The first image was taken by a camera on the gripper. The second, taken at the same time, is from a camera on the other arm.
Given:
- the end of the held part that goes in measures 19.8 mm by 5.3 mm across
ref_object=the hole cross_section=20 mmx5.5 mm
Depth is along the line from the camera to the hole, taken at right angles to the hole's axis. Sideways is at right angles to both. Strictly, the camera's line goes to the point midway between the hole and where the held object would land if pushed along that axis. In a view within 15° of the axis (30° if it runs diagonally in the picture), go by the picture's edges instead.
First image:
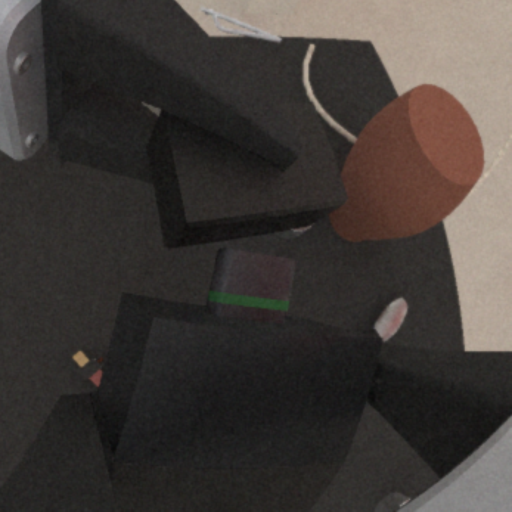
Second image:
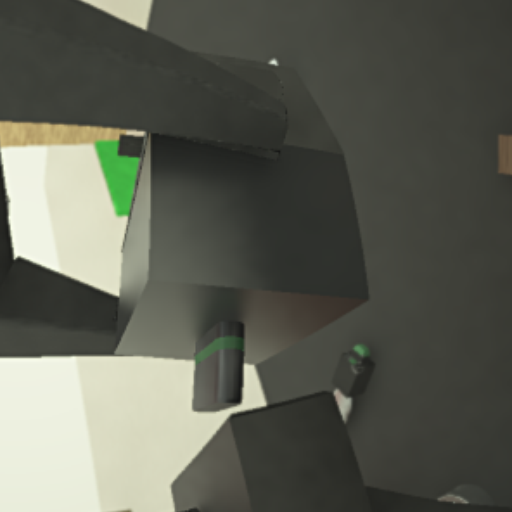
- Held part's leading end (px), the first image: [258, 254]
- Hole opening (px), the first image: [241, 231]
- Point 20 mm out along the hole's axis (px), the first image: [256, 315]
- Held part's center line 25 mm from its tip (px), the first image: [234, 365]
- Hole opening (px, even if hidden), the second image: [252, 435]
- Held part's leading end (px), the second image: [215, 408]
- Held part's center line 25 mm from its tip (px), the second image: [218, 282]
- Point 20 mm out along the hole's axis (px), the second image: [223, 343]
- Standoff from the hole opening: 6.9 mm
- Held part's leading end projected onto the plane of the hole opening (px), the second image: [224, 442]
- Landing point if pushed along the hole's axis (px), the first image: [251, 224]
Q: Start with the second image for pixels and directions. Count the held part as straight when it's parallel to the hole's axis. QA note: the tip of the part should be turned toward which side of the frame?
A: Right
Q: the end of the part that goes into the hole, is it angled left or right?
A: left
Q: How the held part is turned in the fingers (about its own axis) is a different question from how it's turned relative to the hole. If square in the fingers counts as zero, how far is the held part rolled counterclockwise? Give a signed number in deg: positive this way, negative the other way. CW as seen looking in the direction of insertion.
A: 2
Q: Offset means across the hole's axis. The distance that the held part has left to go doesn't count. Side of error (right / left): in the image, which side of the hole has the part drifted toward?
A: Left
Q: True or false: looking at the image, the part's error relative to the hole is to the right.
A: False
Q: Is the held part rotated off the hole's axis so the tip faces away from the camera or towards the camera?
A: Away
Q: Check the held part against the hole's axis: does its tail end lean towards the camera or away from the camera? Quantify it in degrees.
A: 11° towards
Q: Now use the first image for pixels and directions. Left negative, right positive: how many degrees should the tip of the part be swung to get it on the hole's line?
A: -21°
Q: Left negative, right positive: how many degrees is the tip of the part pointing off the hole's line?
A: 21°
